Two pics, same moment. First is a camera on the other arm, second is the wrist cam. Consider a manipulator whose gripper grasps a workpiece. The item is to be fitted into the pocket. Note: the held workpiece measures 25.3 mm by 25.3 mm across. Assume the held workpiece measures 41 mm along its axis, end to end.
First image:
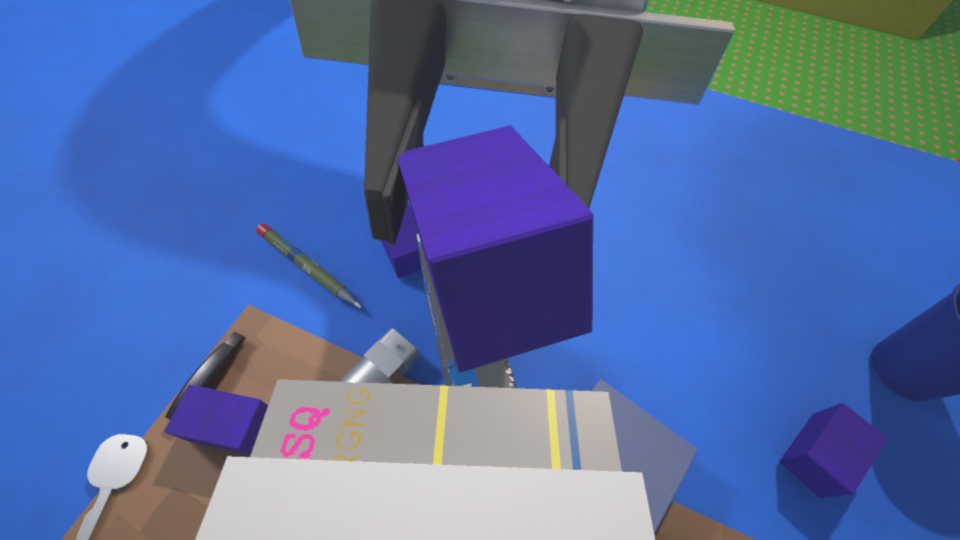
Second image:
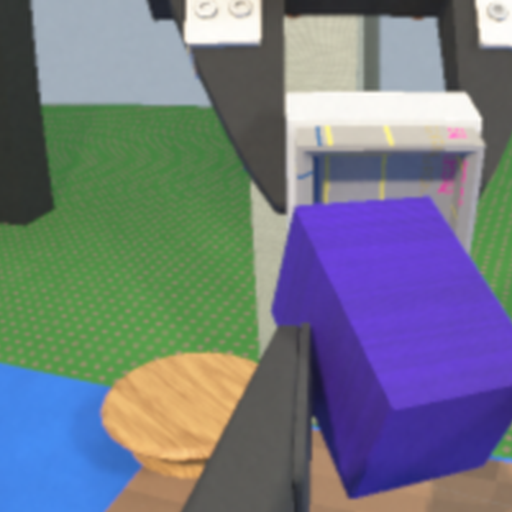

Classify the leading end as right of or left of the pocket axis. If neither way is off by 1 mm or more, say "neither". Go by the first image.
right
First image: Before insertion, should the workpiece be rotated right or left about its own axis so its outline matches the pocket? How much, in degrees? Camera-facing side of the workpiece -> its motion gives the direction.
right, 9 degrees
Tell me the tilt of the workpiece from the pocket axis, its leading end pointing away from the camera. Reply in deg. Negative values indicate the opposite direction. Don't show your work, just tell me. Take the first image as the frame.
-12
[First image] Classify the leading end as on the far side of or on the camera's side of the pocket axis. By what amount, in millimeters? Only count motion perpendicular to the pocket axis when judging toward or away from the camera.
camera's side, 7 mm
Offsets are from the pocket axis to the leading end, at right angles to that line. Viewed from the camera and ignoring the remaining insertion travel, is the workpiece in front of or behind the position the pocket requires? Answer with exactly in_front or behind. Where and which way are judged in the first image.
in_front
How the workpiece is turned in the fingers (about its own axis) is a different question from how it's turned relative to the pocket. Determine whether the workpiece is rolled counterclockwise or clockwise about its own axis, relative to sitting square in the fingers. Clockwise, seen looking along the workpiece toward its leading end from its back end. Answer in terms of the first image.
clockwise
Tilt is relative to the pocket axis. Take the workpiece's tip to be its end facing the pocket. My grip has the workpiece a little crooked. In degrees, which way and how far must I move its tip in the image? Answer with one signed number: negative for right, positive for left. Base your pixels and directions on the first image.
16°
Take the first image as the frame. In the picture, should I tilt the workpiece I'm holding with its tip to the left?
Yes
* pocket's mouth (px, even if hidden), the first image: (447, 448)
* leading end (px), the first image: (521, 301)
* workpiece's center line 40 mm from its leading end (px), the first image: (464, 192)
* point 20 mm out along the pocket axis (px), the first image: (456, 331)
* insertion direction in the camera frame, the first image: [-0.03, 0.75, -0.67]
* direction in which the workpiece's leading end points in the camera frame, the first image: [0.26, 0.57, -0.78]
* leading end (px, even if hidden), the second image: (347, 253)
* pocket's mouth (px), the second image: (386, 225)
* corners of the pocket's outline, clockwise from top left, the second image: (313, 160), (467, 159), (451, 284), (311, 288)
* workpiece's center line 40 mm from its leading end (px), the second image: (442, 437)
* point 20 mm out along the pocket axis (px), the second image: (401, 282)
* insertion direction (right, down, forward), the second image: [-0.09, -0.61, 0.79]
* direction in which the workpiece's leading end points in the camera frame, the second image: [-0.35, -0.73, 0.59]
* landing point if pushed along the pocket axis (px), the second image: (337, 195)
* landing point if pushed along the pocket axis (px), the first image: (526, 429)
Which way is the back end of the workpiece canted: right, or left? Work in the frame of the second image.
It's canted right.
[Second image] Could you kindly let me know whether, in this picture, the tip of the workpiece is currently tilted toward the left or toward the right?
The tip is tilted toward the left.
